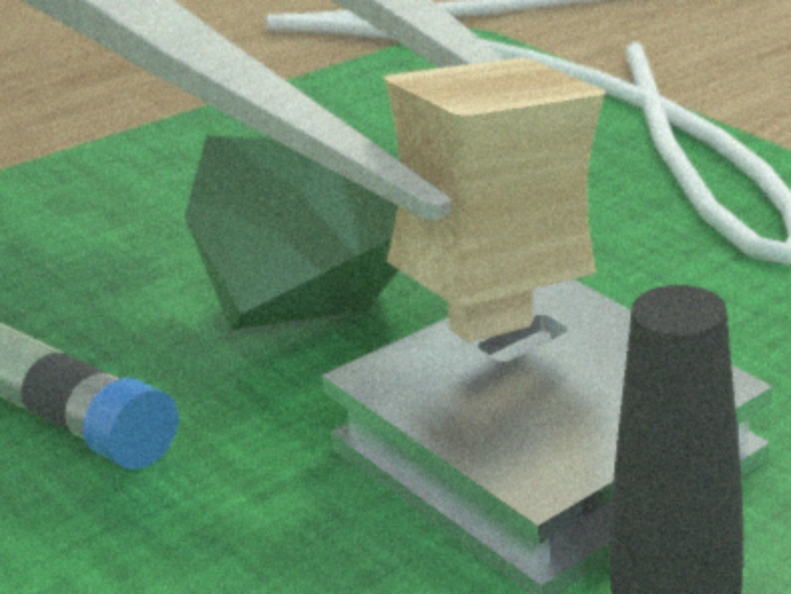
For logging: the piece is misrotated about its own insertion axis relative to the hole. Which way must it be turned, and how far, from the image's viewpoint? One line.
counterclockwise 5 degrees
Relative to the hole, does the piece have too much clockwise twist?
Yes.
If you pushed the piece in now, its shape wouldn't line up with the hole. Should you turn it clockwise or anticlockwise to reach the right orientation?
Turn it anticlockwise.
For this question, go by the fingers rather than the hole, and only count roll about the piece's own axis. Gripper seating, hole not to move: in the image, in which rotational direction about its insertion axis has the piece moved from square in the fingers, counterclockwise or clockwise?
Clockwise
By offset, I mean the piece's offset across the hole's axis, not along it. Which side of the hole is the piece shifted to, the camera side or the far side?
The camera side, 4 mm.
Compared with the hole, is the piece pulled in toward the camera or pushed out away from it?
Pulled in
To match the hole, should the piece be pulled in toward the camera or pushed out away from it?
Pushed out
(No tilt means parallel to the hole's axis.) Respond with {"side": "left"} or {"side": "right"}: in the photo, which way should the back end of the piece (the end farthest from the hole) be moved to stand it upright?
{"side": "left"}
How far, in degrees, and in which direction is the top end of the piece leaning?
5° to the right
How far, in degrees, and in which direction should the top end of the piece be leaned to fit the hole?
5° to the left
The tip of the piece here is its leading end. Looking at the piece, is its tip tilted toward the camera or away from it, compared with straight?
toward
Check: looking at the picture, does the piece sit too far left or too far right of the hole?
Too far left
